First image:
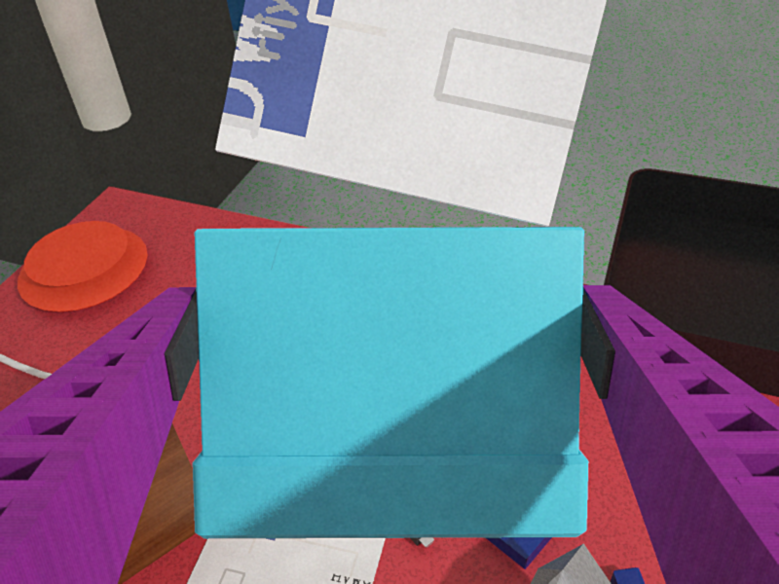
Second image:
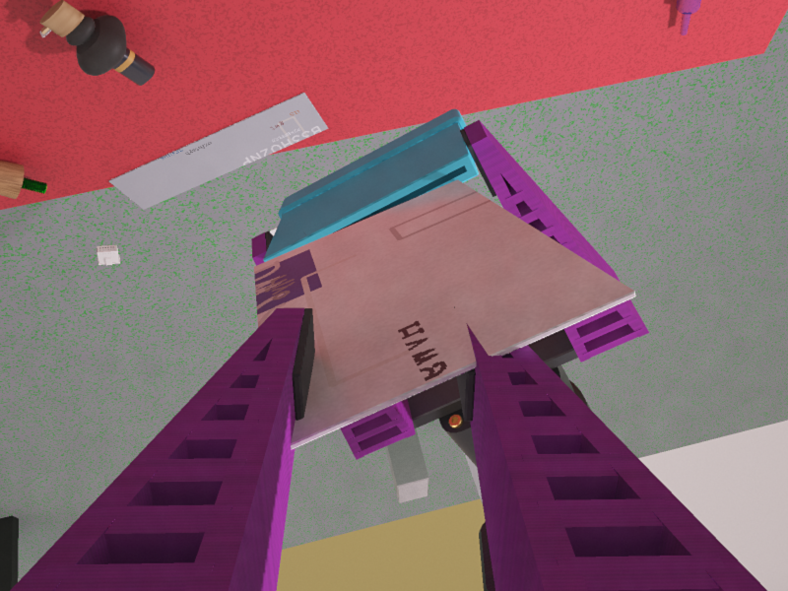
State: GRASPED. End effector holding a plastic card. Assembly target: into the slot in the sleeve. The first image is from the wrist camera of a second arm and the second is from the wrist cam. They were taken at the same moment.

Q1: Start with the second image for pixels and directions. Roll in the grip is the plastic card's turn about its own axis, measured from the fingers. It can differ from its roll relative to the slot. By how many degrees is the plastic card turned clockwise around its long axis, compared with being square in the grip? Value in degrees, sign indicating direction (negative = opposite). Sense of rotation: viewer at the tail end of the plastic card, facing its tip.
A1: -21

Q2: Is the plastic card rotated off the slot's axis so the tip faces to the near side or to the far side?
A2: Far side

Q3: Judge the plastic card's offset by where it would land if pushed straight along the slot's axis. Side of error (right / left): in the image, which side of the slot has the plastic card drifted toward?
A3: Left

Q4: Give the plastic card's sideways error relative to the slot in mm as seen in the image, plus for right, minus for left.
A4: -2.4 mm

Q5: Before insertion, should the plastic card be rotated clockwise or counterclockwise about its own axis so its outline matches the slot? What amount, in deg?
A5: 8° counterclockwise

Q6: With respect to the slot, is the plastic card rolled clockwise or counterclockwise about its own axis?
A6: Clockwise
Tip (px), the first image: (378, 187)
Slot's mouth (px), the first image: (389, 228)
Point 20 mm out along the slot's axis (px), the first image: (388, 96)
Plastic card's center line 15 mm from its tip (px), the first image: (399, 92)
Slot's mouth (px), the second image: (367, 218)
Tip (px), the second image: (357, 224)
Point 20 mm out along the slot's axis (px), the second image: (364, 247)
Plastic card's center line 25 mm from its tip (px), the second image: (375, 251)
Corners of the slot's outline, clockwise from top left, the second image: (276, 261), (461, 166), (464, 172), (279, 267)
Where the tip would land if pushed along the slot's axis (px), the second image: (358, 215)
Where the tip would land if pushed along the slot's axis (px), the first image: (378, 227)
